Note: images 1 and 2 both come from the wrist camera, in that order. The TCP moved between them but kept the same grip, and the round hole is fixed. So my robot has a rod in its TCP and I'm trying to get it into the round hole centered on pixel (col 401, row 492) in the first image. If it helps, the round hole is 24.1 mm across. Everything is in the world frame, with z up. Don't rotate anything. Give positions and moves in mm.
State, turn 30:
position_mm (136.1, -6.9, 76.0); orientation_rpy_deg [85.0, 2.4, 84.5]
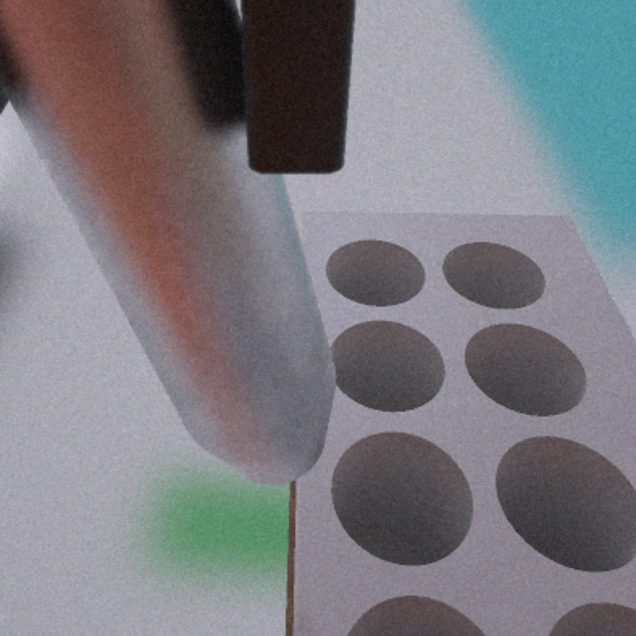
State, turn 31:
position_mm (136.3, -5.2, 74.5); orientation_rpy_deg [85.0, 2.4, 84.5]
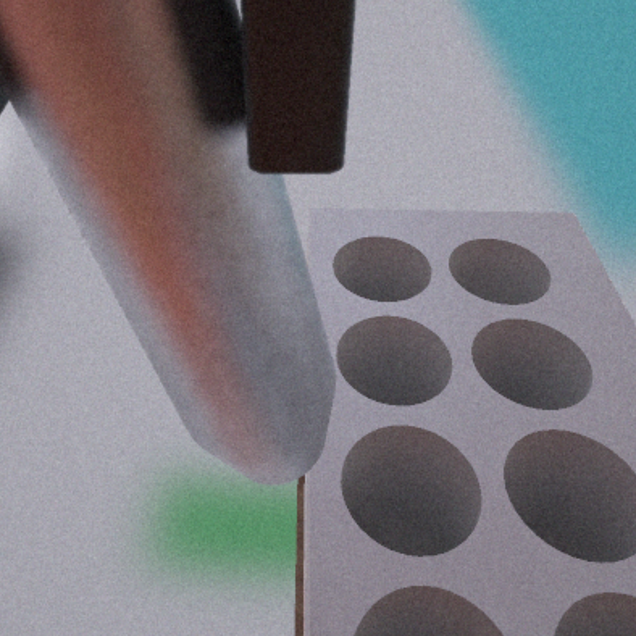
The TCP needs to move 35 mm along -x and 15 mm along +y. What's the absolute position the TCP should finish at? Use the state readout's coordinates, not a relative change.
(101.3, 9.8, 74.5)
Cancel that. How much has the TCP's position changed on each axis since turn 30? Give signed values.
(0.2, 1.7, -1.5)
